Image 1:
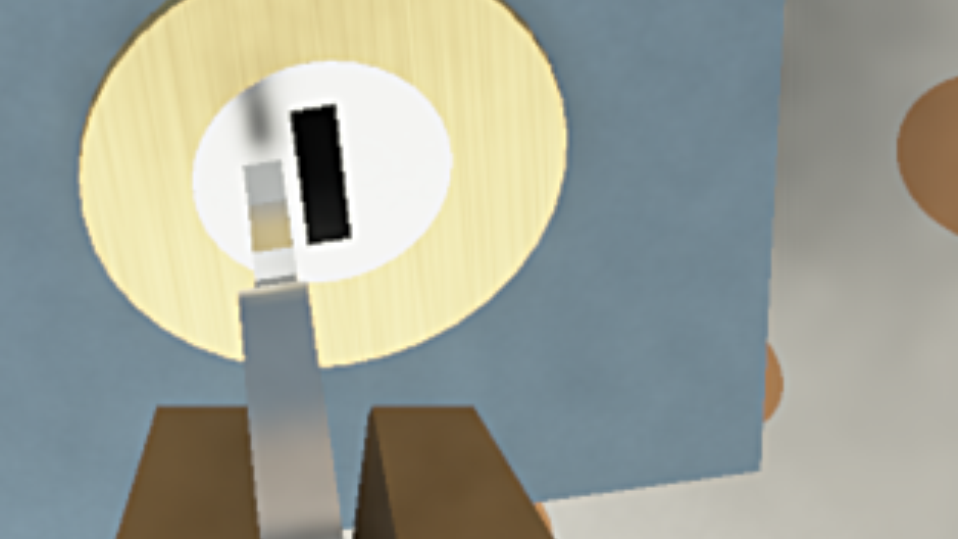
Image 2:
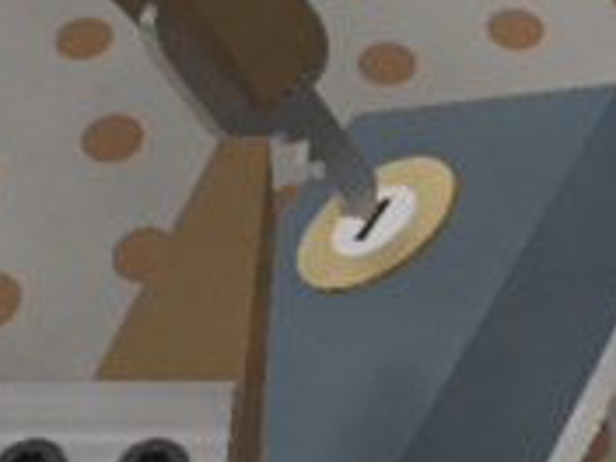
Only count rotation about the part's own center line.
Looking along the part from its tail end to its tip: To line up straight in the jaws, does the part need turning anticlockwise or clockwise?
clockwise

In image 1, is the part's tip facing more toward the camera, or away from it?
away

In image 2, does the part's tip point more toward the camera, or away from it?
away
